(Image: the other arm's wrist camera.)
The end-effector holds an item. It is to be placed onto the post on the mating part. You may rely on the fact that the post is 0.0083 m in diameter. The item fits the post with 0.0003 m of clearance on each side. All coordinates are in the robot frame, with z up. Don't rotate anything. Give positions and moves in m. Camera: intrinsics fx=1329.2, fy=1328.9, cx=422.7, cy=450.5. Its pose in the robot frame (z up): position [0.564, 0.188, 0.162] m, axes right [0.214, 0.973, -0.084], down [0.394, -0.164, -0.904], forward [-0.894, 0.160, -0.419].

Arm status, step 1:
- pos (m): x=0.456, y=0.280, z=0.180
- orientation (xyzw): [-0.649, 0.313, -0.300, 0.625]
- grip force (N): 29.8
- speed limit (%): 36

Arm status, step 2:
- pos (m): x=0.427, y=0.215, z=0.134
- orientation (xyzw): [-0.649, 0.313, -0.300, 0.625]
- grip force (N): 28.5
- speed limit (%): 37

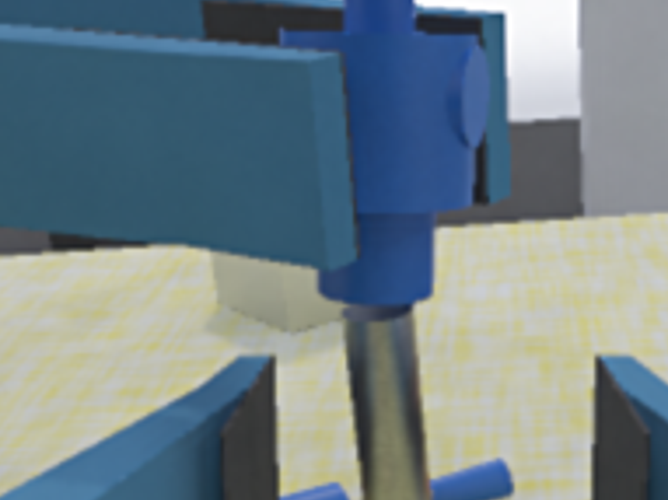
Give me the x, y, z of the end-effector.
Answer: x=0.427, y=0.215, z=0.134
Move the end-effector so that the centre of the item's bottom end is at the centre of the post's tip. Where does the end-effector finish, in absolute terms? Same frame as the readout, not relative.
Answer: x=0.427, y=0.215, z=0.132
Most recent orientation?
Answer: [-0.649, 0.313, -0.300, 0.625]
